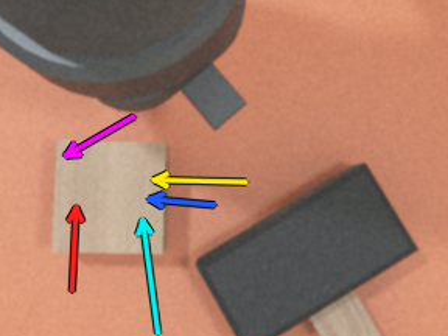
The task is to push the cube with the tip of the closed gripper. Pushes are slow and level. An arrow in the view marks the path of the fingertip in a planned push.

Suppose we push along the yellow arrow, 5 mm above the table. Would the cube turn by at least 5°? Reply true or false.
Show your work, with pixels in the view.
The push goes from [245, 182] to [154, 179].
In the view, it goes mostly left.
The center of mass is at [114, 196].
The push's line passes above the center of mass.
Pushing left, above the center of mass, turns it counterclockwise.
Answer: true
